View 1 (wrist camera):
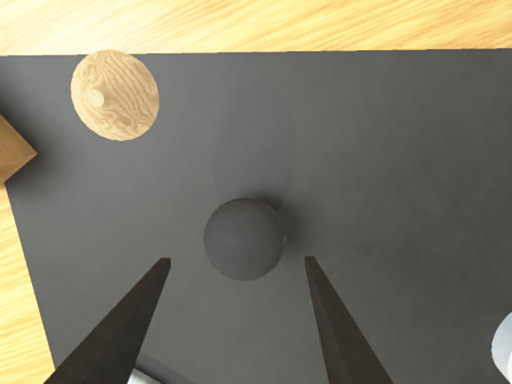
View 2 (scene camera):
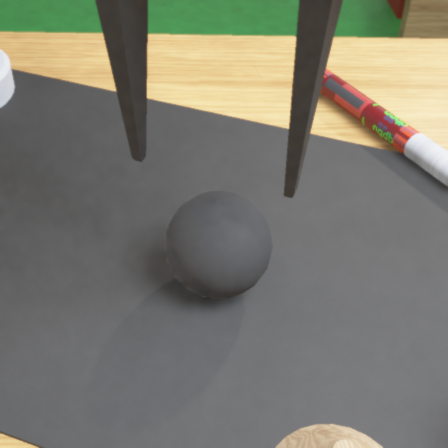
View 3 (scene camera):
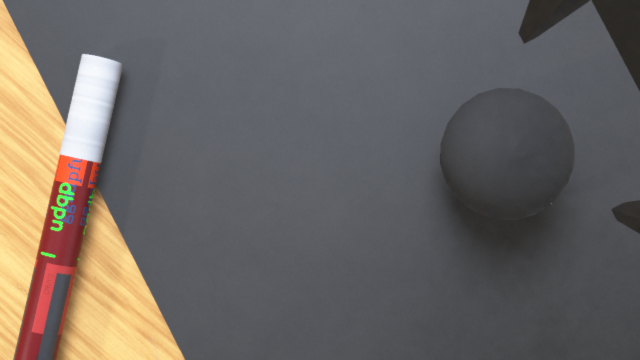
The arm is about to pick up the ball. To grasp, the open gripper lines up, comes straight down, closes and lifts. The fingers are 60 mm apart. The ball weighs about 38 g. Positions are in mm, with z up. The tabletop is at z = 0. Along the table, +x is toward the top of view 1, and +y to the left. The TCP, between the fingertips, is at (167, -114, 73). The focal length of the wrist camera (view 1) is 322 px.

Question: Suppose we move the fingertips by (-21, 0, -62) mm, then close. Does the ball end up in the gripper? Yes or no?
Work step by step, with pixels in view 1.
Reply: Open fingertips: (197, 239) and (289, 238)
Their height above the table: 11 mm
Way in: clear.
The fingers overlap it by 38 mm from their tips.
Width at the pads: 48 mm
Once gripped, the pads press on it about 10° from head-on.
Weight: about 38 g
Center of mass: (244, 238), 7 mm horizontally from the middle of where it's gripped
The pads can hold that.
Answer: Yes
